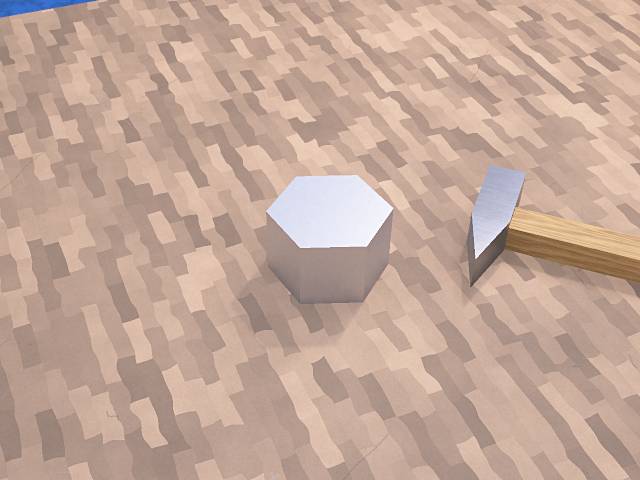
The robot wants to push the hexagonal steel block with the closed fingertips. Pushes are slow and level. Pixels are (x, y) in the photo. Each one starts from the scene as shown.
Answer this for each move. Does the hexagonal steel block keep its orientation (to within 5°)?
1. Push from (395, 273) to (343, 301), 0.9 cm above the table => No.
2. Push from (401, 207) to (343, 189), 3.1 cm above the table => No.
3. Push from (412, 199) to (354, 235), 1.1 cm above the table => Yes.
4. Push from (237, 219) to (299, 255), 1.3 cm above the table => No.
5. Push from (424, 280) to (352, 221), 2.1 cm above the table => No.
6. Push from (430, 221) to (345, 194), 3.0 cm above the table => No.
